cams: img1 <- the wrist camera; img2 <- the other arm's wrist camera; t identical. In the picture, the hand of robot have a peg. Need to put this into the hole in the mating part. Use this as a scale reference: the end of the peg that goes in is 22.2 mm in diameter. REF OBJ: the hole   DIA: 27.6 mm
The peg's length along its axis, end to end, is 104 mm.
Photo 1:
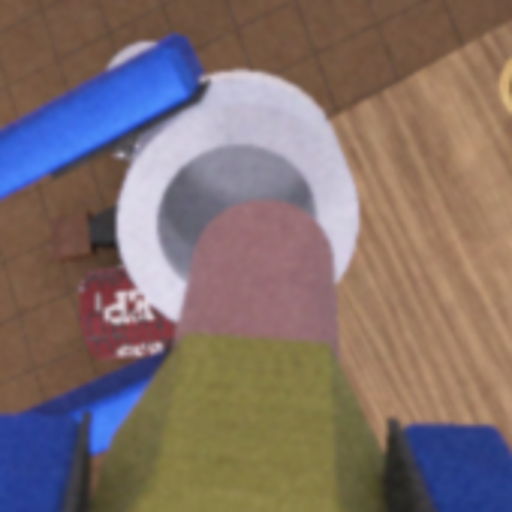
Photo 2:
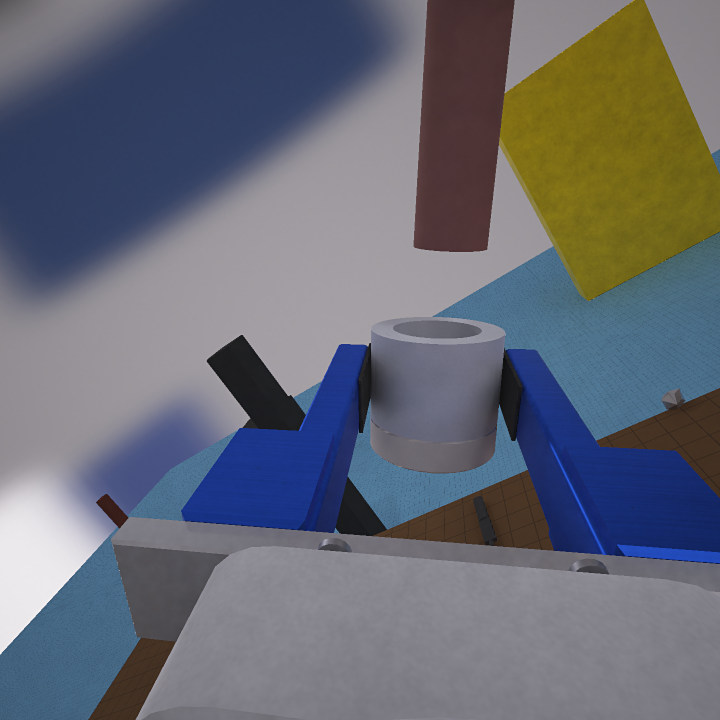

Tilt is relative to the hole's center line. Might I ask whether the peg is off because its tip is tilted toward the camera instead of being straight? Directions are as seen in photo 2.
No
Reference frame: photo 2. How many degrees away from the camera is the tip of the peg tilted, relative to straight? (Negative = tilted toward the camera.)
4°
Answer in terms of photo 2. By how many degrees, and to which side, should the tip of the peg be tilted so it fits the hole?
2° to the right
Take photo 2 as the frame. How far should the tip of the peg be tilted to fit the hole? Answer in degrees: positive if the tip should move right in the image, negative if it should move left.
+2°
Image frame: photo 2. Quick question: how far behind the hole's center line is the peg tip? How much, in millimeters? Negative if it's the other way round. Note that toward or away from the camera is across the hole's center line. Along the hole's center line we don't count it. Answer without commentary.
3.1
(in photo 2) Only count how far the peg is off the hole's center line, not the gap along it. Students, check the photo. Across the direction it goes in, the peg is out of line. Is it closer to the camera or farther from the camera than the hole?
Farther
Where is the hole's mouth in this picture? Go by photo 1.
(236, 223)
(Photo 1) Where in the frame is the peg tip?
(262, 267)
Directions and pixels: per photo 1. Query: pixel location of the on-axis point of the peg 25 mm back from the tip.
(257, 323)
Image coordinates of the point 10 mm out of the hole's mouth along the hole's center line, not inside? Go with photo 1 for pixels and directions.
(236, 237)
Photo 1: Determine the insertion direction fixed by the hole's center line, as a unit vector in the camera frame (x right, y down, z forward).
[0.17, -0.38, 0.91]
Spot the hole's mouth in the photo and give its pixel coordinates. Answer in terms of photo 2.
(436, 328)
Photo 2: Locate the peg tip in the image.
(449, 247)
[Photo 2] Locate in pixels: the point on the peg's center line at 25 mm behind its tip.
(457, 158)
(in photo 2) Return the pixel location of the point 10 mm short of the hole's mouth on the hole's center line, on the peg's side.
(438, 297)
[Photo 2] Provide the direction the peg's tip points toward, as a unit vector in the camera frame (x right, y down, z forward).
[-0.01, 0.94, 0.35]
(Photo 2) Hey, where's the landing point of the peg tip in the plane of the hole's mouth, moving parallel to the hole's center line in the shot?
(445, 327)
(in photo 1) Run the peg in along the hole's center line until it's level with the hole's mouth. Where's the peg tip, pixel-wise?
(258, 230)
